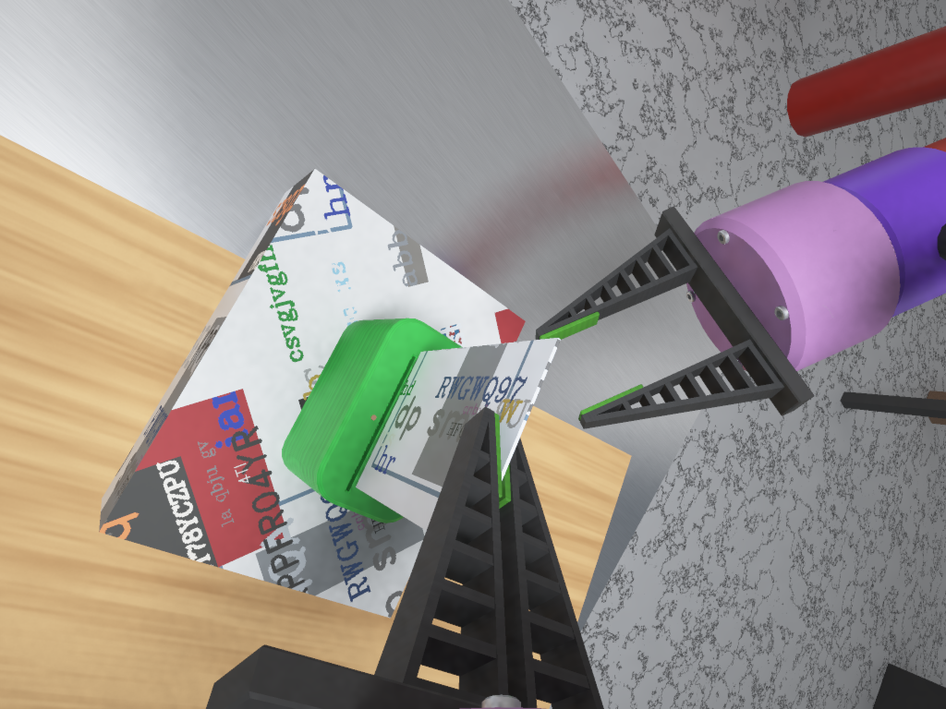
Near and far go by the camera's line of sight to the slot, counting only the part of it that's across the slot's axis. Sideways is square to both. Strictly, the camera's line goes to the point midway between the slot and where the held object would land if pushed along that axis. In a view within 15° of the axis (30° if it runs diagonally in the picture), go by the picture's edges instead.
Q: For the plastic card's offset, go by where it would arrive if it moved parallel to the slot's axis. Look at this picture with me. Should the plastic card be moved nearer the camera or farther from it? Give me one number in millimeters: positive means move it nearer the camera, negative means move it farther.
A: +1 mm

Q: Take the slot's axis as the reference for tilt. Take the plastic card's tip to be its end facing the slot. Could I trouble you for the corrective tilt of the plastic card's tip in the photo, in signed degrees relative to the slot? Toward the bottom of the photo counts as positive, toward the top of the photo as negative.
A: -2°

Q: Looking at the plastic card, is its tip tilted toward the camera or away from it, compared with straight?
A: away

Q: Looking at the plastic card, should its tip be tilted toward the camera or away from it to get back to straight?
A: toward

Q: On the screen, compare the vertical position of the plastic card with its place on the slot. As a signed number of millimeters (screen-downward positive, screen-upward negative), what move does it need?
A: +2 mm
